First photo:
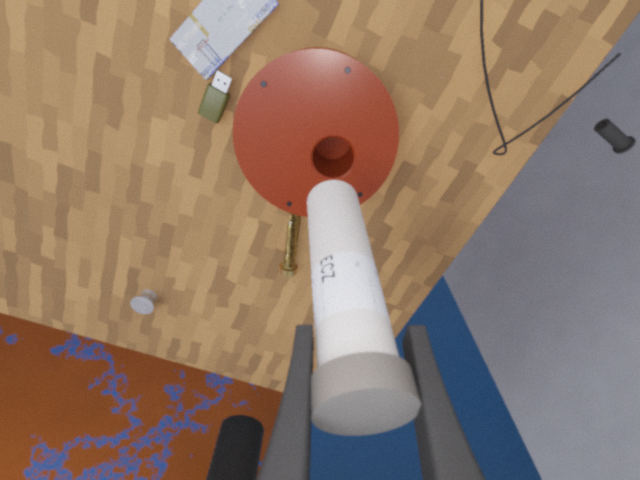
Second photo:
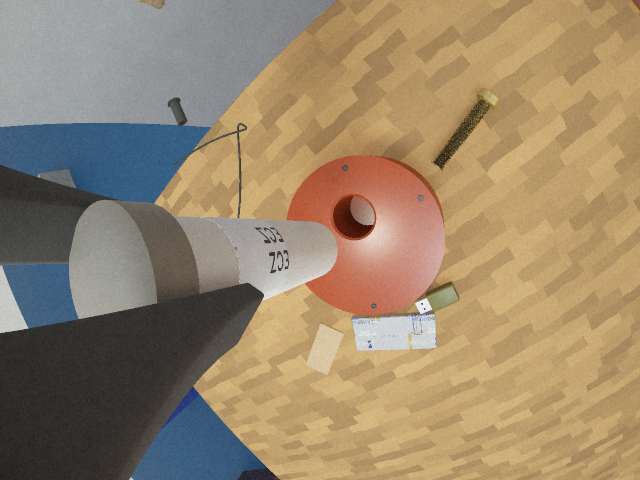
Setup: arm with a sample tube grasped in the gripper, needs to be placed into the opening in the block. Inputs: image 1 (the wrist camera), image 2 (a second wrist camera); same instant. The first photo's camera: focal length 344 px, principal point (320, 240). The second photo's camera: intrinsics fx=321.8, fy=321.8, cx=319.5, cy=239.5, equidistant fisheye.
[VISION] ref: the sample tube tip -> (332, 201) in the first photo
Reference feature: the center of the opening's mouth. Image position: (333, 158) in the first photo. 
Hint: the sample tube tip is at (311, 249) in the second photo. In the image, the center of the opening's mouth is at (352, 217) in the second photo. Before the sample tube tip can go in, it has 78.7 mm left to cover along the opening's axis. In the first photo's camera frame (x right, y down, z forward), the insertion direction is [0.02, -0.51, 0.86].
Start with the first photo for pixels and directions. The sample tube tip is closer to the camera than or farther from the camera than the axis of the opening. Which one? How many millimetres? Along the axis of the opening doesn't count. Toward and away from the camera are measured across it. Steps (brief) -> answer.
The first photo: leading end at (332, 201), opening at (333, 158)
The second photo: leading end at (311, 249), opening at (352, 217)
Let g be the gap along the axis, d the offset away from the first photo's camera, and s the offset to the right in the first photo
s ≈ -1.3 mm
In the first photo it looks 21.8 mm out along the axis: 0.29 g + 0.96 d + 0.01 s = 21.8
In the second photo it looks 24.8 mm out along the axis: 0.31 g - 0.83 d + 0.46 s = 24.8
Solving: g = 78.9 mm, d = -1.1 mm
=> closer, 1.1 mm
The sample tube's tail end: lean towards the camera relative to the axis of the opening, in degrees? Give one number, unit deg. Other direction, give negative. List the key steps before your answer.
If it were straight, the sample tube would be seen about 24° from end-on
It's seen about 35° from end-on
Its tail end leans 35 - 24 = 11° farther from the camera, so its leading end points closer to the camera
=> -11
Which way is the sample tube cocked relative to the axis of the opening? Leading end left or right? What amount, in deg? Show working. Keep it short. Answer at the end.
Leading end at (332, 201)
50 mm back along its center line: (343, 268)
If it were straight, that would be at (333, 251)
The difference has a component of 9.2 px right
At about 2.44 px/mm, that's 9.2 / 2.44 = 3.8 mm
Its tail end leans asin(3.8 / 50) = 4° that way, so its leading end points left
=> left, 4 degrees
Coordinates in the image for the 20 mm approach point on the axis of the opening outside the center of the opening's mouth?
(333, 167)
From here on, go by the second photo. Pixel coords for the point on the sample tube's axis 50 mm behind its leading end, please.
(257, 259)
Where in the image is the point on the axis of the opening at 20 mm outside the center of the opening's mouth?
(344, 222)
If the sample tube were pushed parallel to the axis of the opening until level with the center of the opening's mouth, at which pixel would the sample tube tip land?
(353, 220)
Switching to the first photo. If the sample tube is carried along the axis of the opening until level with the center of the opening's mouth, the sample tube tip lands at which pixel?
(331, 156)
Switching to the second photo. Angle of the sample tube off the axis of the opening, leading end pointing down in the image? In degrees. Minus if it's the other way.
12
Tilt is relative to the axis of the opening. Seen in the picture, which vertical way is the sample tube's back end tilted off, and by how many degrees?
Up, 12°
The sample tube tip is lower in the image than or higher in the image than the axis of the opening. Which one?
lower
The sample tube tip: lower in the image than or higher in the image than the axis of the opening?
lower
